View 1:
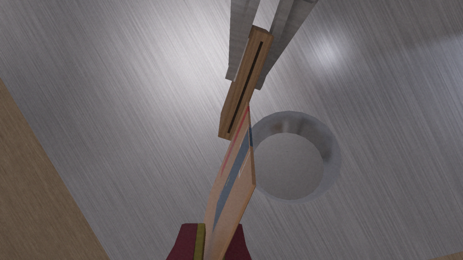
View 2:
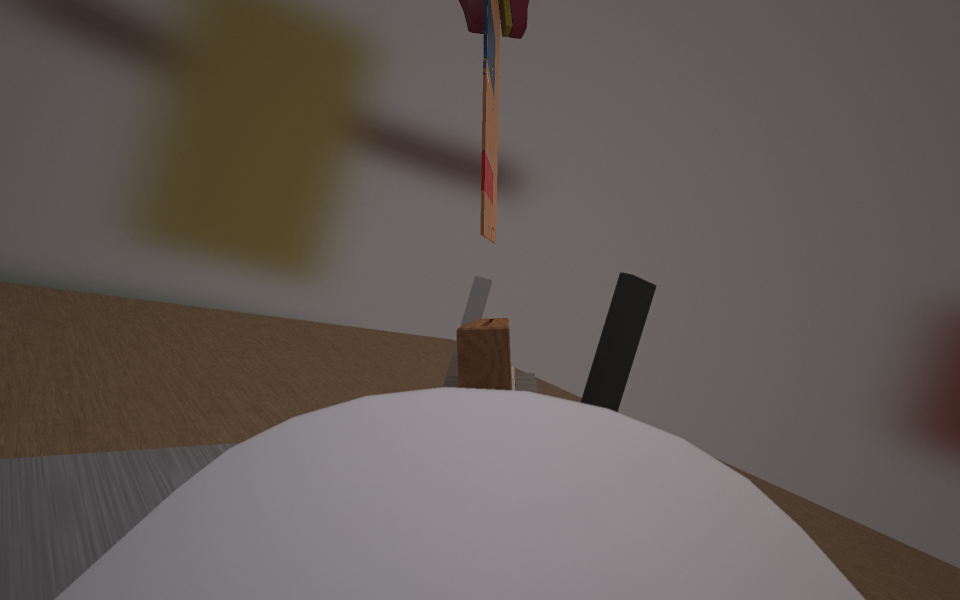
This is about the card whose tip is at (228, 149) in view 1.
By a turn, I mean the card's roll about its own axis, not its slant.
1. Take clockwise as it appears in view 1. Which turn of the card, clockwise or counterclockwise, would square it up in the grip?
Counterclockwise
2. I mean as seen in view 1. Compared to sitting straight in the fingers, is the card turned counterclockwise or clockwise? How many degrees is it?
Clockwise, 21.1°
